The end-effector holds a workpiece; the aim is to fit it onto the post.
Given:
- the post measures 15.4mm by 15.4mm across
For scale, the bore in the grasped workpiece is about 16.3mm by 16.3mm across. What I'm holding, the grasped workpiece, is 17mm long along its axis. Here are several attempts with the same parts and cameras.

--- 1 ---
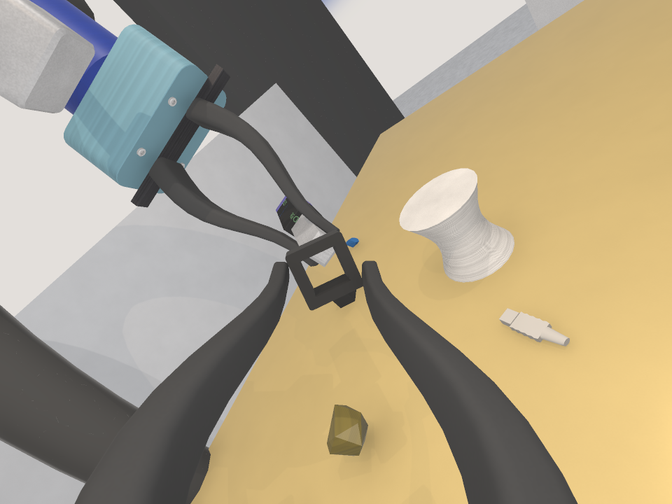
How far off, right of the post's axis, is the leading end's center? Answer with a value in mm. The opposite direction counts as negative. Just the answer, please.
-5.9

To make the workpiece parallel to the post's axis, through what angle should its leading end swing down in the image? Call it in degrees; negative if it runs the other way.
-12

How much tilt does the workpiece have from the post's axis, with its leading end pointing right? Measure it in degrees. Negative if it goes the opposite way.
7
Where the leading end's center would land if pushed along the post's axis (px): [311, 247]
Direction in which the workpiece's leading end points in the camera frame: [-0.12, -0.11, 0.99]
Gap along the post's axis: 27.1 mm

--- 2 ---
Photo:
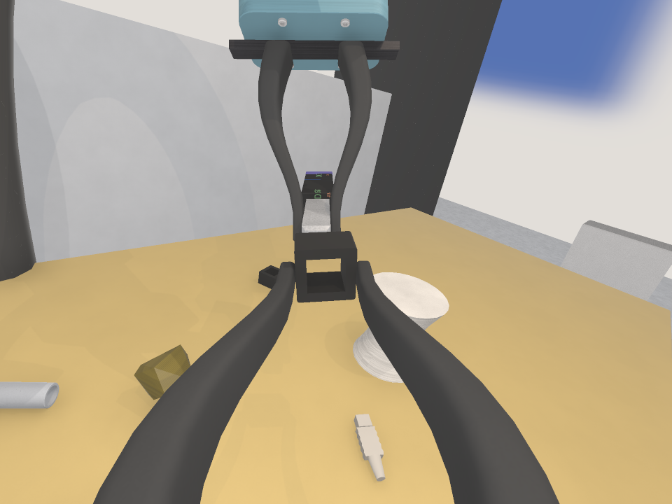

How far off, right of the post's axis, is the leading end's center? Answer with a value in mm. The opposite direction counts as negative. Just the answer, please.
3.7

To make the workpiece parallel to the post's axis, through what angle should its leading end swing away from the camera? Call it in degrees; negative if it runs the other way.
3

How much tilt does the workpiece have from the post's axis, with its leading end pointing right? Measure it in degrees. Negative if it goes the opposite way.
-4
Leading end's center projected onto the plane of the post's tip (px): [323, 236]
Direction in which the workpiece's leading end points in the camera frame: [-0.11, -0.46, 0.88]
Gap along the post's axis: 25.5 mm

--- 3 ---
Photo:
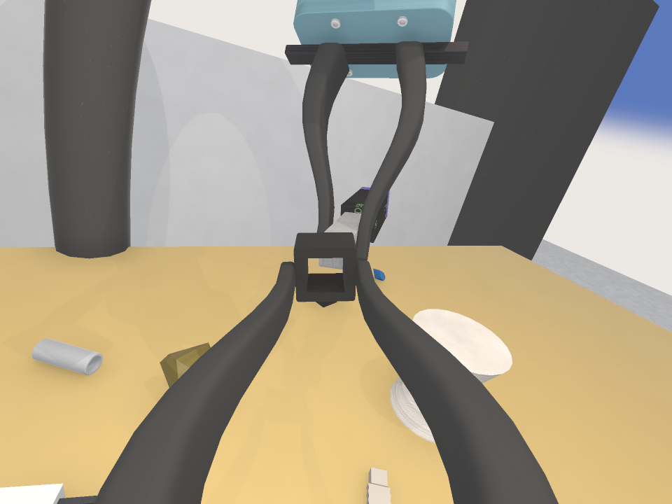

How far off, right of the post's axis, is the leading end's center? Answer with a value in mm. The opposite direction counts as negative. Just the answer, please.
-2.5

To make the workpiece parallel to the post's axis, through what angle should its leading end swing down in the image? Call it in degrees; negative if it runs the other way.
5

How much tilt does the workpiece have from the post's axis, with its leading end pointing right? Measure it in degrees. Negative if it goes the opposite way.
-17
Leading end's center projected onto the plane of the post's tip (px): [328, 254]
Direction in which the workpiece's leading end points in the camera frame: [-0.03, -0.42, 0.91]
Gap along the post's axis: 4.7 mm

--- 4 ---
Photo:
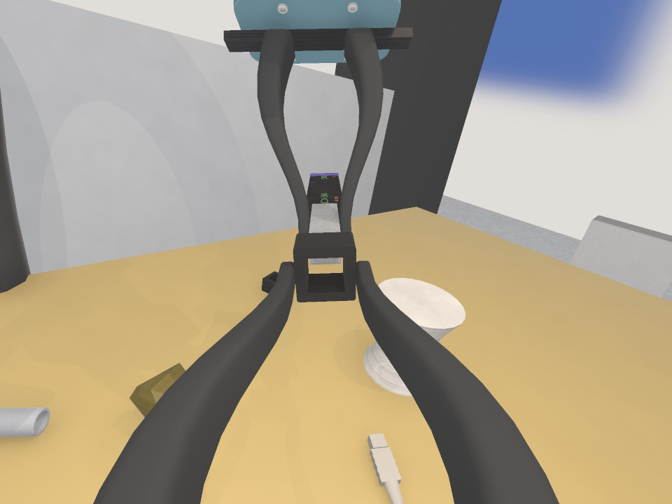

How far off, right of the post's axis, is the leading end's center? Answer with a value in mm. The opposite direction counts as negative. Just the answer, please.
0.0

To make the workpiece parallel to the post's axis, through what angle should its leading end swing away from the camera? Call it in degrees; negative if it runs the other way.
0

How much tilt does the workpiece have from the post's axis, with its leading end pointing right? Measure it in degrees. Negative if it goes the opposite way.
0
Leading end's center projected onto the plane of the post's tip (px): [325, 252]
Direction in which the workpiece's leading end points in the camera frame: [-0.03, -0.42, 0.91]
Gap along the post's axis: 5.8 mm

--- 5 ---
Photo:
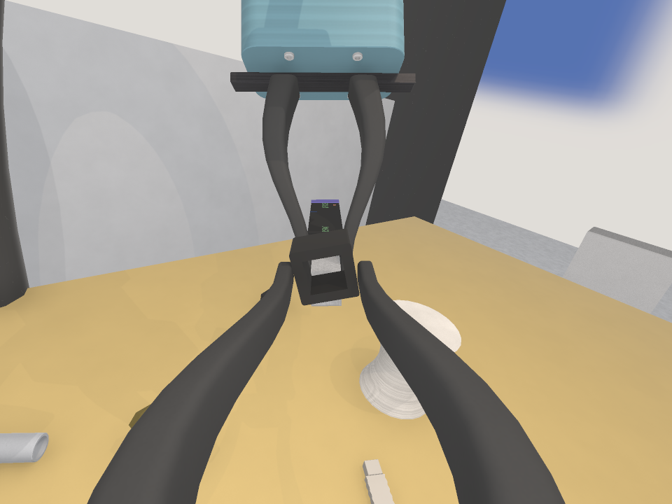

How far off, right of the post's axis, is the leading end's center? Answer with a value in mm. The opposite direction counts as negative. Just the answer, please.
-0.3

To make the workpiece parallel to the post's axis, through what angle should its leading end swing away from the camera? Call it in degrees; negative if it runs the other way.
0

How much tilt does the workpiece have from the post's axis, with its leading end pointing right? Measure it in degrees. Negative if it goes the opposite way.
0
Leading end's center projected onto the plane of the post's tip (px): [325, 257]
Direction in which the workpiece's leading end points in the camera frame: [-0.03, -0.42, 0.91]
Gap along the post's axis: 0.1 mm
